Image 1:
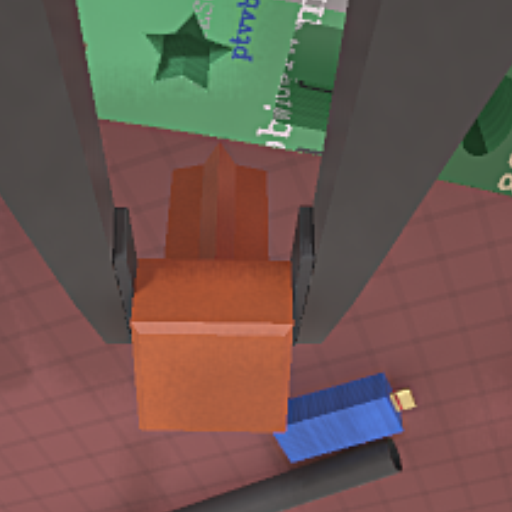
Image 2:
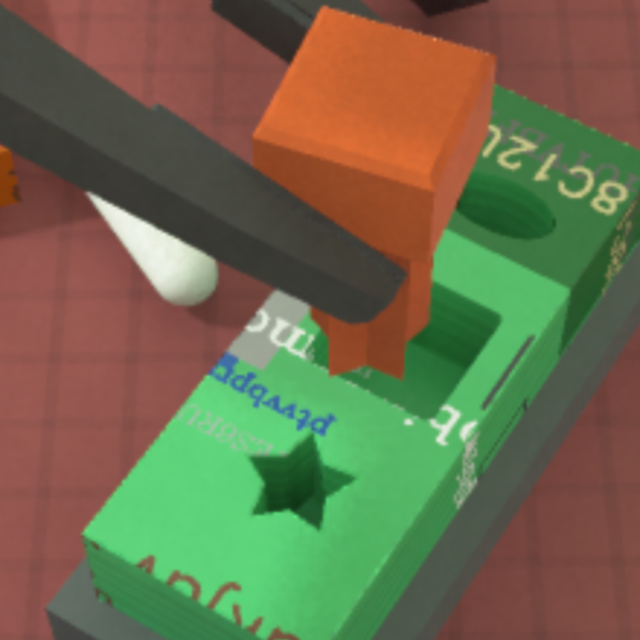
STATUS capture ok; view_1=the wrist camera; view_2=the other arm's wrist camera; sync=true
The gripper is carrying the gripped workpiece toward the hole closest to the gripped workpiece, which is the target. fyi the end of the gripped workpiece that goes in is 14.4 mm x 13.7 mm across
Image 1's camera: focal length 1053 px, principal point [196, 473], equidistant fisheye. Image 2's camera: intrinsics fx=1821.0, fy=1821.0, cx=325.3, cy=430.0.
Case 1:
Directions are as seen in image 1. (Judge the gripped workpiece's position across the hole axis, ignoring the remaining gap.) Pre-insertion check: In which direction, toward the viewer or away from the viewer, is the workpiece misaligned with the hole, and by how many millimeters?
Away from the viewer, 7 mm
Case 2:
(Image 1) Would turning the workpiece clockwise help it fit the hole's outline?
Yes.
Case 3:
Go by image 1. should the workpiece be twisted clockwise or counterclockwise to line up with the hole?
clockwise
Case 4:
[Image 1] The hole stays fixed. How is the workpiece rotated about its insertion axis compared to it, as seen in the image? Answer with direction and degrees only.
counterclockwise 10.8 degrees
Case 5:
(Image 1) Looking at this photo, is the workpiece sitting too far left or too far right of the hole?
It's sitting too far right.
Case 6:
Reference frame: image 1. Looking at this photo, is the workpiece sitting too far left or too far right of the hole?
It's sitting too far right.
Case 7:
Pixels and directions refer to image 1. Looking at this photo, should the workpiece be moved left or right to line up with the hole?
It should be moved left.
